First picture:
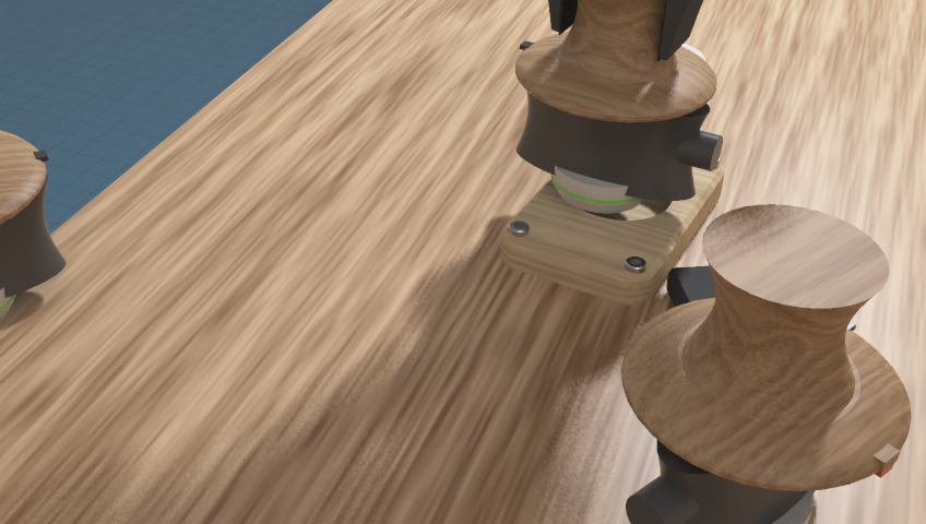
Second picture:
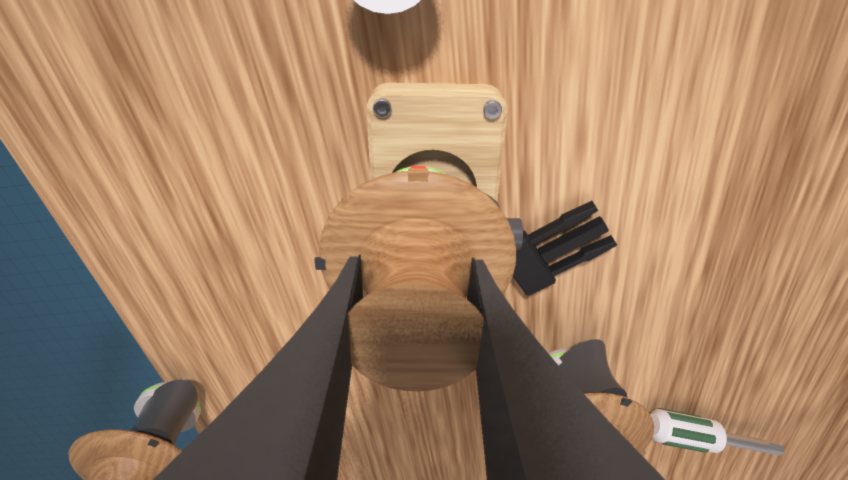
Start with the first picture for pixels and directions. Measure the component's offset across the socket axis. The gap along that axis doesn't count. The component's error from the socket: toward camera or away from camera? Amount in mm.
Toward camera, 1.8 mm.

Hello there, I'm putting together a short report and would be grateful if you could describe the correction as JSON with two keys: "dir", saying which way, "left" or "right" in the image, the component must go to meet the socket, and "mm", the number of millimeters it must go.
{"dir": "right", "mm": 5.5}

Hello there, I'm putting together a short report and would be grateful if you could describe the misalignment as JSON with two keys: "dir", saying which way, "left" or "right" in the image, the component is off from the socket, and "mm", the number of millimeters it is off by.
{"dir": "left", "mm": 5.5}
